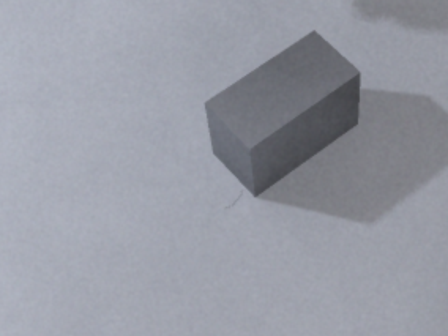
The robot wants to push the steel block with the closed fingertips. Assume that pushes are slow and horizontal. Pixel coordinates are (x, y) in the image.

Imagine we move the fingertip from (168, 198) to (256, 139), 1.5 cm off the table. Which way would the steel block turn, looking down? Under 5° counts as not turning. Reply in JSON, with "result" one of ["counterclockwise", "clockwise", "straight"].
{"result": "straight"}
